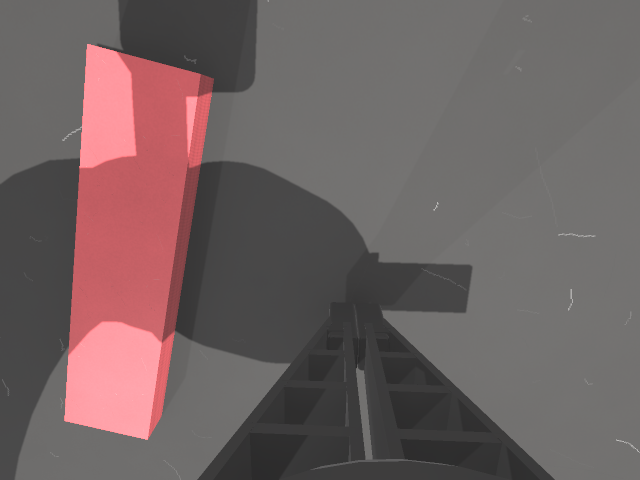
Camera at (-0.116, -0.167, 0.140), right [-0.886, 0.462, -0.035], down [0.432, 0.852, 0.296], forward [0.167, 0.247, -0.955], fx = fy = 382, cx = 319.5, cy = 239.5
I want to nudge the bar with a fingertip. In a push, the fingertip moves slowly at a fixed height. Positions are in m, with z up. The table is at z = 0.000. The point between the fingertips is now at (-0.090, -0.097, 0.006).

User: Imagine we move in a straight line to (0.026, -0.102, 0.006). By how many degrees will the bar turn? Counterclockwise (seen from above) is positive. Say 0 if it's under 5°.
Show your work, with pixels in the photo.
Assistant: The push goes from (354, 317) to (112, 414).
In the photo, it goes mostly left.
The center of mass is at (131, 266).
The push's line passes below the center of mass.
Pushing left, below the center of mass, turns it clockwise.
Answer: -18

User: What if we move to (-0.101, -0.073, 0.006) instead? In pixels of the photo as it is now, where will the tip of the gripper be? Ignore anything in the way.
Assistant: (403, 355)

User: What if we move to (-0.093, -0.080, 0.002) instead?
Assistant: (378, 344)
